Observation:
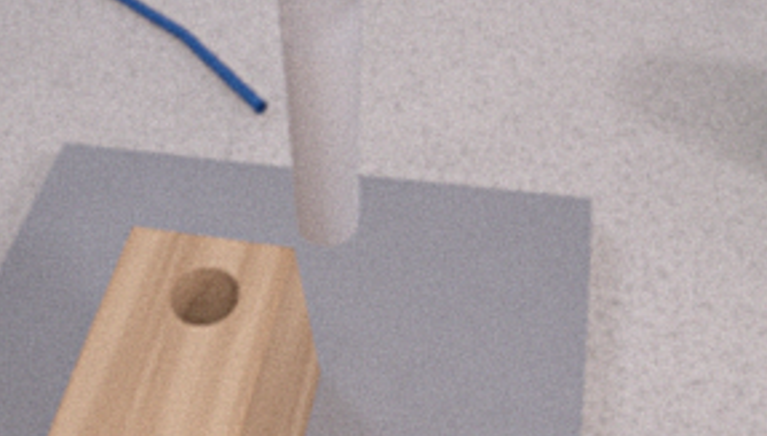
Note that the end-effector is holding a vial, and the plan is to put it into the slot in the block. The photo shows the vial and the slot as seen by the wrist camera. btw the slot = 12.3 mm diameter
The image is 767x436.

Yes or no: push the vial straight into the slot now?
No. Swing the vial's upper end 3.2° left and 4.5° to the far side, pivoting on its tip. Shift the vial 23.8 mm left and 6.6 mm to the near side. Then slide it straight in.
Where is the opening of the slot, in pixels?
[204, 296]
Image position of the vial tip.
[327, 223]
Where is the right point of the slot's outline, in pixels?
[239, 287]
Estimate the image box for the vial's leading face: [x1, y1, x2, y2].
[299, 200, 355, 246]
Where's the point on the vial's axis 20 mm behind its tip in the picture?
[325, 152]
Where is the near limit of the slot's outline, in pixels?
[210, 325]
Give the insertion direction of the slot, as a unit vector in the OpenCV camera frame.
[0.07, 0.67, 0.74]
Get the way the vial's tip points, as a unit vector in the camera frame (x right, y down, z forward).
[0.00, 0.63, 0.78]
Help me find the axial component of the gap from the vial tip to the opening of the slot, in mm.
2.9
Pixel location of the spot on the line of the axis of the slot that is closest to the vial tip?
[201, 286]
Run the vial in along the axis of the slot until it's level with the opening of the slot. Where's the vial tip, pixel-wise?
[328, 233]
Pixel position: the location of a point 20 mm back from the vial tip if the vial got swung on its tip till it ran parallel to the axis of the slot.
[315, 146]
